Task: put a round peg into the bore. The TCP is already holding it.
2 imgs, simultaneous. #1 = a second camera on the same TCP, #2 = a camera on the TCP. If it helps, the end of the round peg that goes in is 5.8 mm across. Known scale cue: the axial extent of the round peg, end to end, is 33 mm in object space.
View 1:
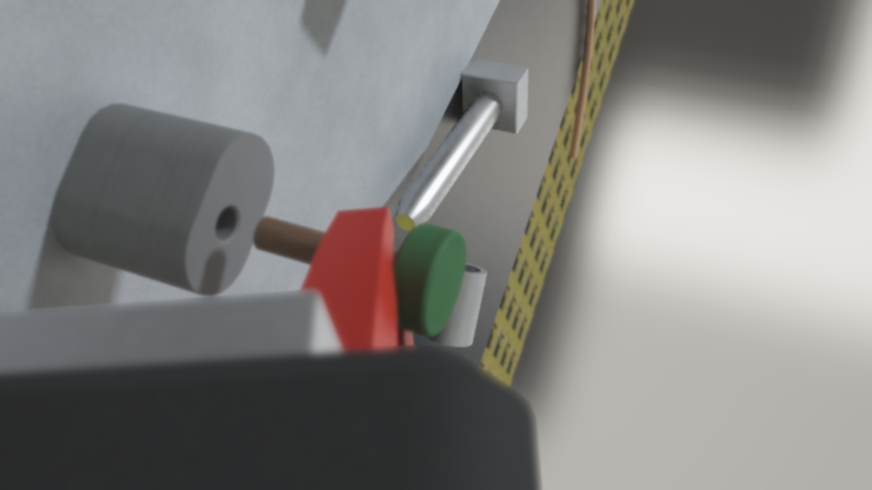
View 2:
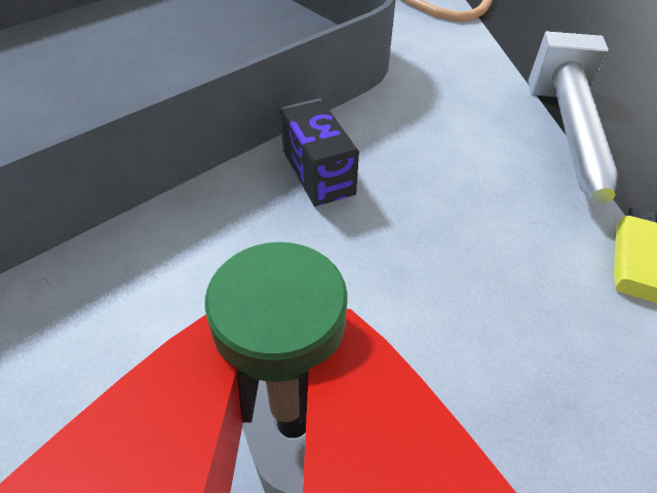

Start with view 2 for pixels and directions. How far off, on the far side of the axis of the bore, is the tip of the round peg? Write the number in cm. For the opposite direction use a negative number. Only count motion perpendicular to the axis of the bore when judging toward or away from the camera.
-0.01
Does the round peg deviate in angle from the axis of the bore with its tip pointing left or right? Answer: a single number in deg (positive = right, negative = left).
-1
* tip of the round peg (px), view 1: [263, 233]
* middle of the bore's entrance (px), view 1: [228, 224]
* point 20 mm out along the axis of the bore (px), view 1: [330, 252]
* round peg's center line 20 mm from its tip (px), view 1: [371, 263]
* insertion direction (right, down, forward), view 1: [-0.91, -0.24, 0.34]
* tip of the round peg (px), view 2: [286, 405]
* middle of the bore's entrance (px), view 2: [293, 420]
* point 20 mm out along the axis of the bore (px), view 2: [286, 371]
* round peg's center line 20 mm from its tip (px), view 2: [281, 347]
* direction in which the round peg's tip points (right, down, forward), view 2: [-0.02, 0.65, 0.76]
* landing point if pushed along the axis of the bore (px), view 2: [289, 421]
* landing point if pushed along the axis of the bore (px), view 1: [226, 222]
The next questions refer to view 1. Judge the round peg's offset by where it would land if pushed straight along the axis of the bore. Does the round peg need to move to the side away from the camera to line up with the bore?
Yes
